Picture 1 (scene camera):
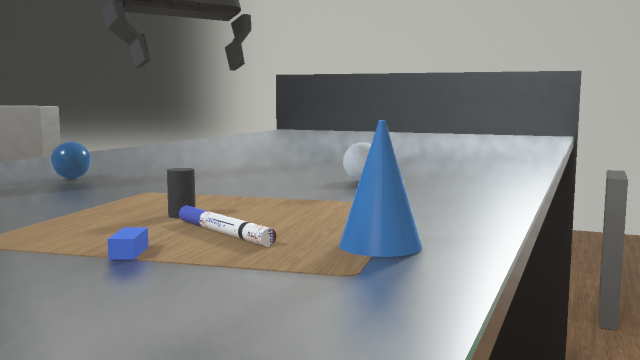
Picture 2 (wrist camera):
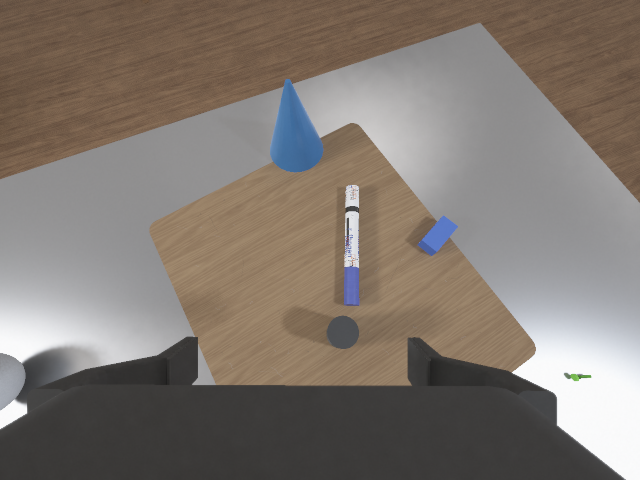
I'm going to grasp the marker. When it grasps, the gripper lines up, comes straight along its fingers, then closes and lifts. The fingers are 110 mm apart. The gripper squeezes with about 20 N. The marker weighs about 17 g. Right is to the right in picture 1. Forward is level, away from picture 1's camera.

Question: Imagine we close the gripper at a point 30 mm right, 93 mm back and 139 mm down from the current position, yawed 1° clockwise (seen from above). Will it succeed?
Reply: No
